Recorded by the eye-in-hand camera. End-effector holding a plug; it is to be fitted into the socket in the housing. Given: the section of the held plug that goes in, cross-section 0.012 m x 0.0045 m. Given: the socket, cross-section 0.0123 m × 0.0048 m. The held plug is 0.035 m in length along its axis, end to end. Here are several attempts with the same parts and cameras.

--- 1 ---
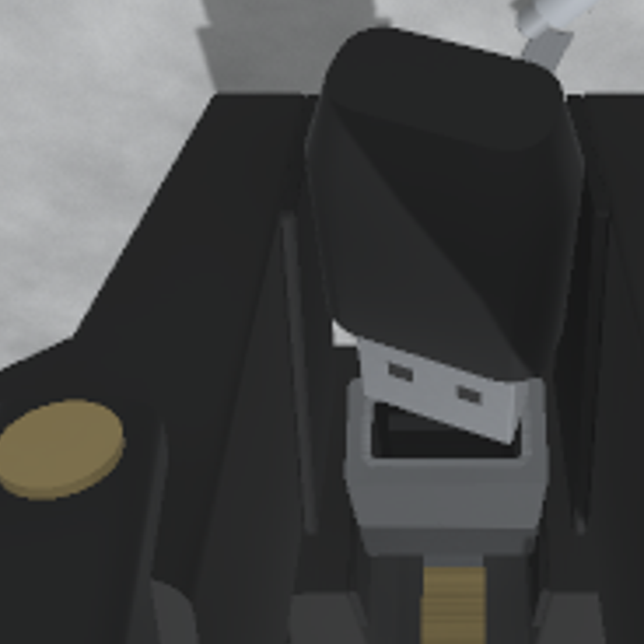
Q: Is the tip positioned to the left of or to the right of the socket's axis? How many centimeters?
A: 0.00 cm
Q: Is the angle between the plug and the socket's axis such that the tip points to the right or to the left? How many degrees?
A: left, 1°

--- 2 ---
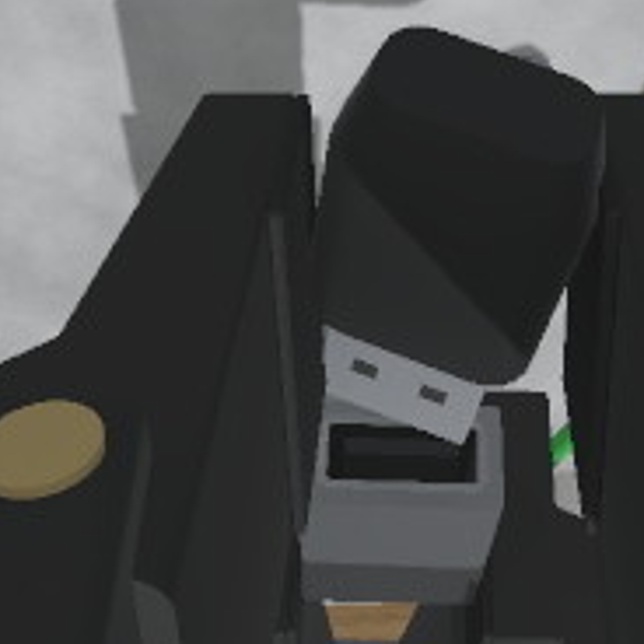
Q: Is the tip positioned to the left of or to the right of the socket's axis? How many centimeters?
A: left, 0.10 cm
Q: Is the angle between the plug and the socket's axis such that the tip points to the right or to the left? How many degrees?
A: left, 5°

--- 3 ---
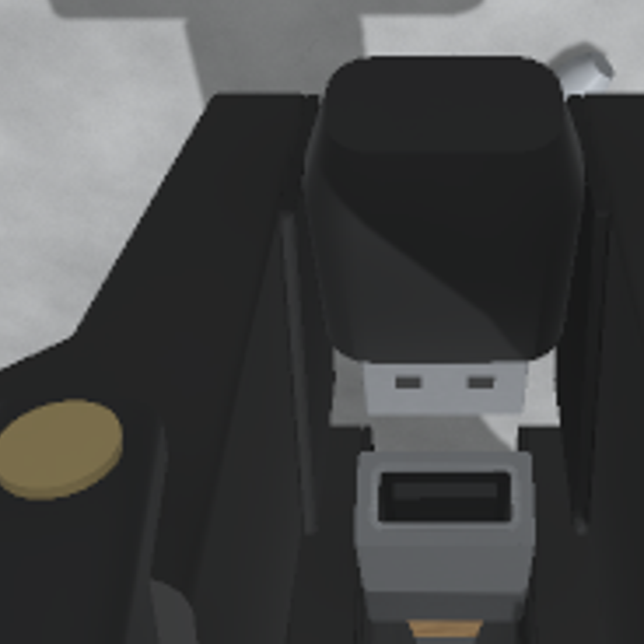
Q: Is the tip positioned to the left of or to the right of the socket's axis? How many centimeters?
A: 0.00 cm
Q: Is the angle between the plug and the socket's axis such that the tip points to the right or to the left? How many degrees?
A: 0°
